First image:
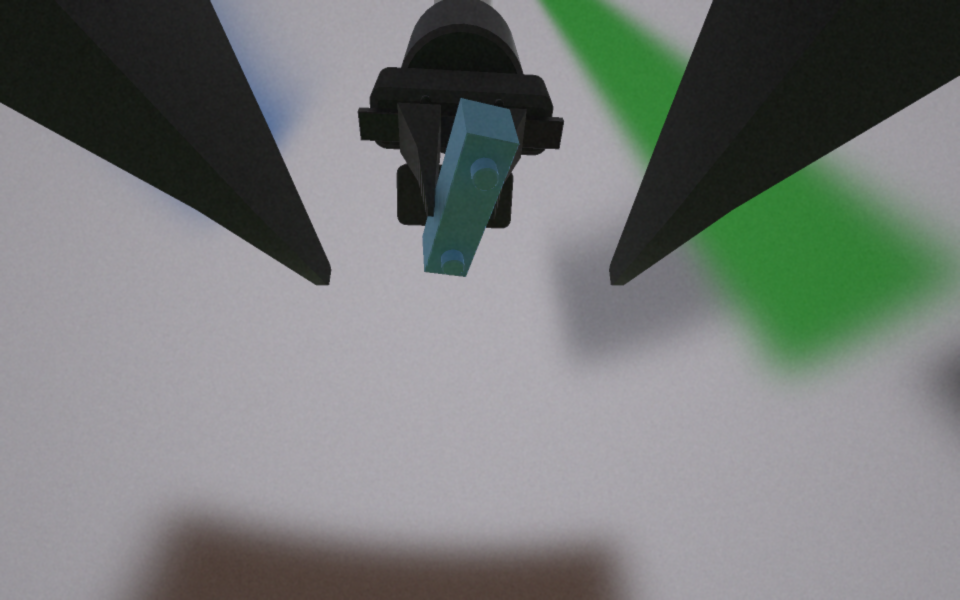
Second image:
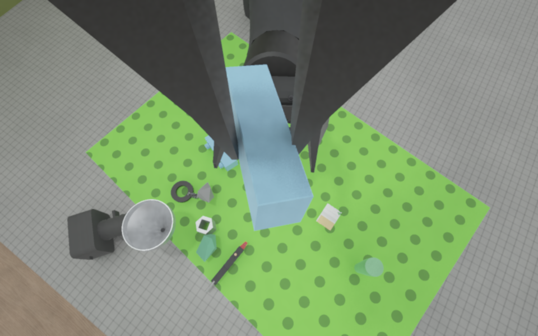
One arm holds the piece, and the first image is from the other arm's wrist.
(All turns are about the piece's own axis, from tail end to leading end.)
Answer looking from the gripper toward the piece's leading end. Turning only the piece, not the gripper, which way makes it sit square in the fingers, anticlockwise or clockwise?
clockwise

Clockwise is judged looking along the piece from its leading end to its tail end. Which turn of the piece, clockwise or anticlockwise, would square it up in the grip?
anticlockwise

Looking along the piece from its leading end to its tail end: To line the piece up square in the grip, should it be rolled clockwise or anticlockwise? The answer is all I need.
anticlockwise

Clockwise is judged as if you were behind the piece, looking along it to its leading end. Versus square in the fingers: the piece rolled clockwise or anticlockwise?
anticlockwise

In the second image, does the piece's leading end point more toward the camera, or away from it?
away
